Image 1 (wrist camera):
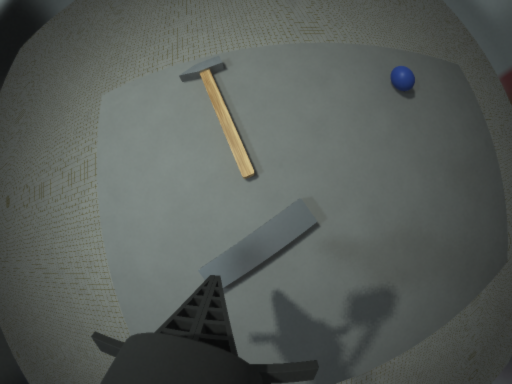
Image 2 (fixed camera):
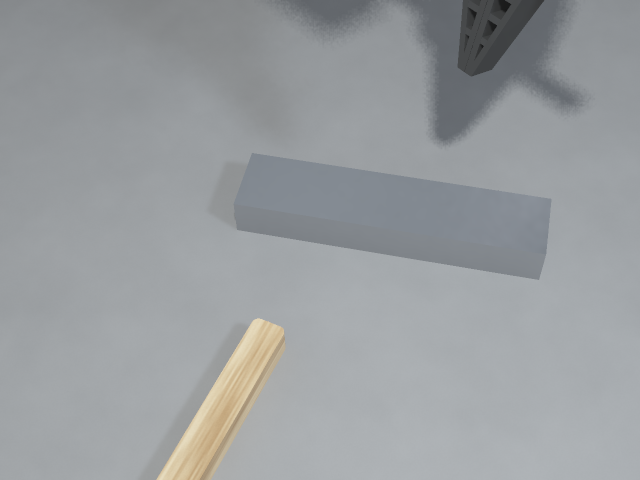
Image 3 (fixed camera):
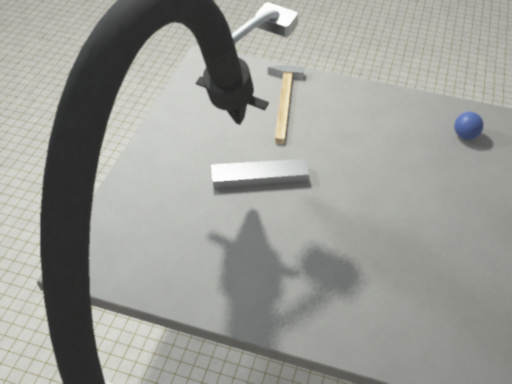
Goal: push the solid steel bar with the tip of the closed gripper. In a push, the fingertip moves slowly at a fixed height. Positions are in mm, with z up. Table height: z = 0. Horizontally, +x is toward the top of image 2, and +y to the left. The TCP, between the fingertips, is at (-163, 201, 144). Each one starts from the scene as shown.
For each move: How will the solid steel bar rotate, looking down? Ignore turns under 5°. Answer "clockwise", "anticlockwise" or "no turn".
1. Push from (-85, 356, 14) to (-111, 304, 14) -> no turn
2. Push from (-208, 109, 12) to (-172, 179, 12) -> no turn
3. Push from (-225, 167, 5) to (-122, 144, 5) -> anticlockwise
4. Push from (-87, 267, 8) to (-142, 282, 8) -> anticlockwise
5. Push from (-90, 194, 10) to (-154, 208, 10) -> clockwise
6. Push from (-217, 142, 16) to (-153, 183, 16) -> anticlockwise
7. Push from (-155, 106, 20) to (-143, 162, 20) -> no turn
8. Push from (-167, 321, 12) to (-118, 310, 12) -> clockwise
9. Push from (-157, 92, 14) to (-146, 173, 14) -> no turn
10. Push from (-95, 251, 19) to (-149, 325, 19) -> anticlockwise
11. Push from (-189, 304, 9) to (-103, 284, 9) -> clockwise
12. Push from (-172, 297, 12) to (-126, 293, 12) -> clockwise
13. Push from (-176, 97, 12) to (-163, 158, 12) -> no turn
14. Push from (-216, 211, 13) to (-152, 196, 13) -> anticlockwise
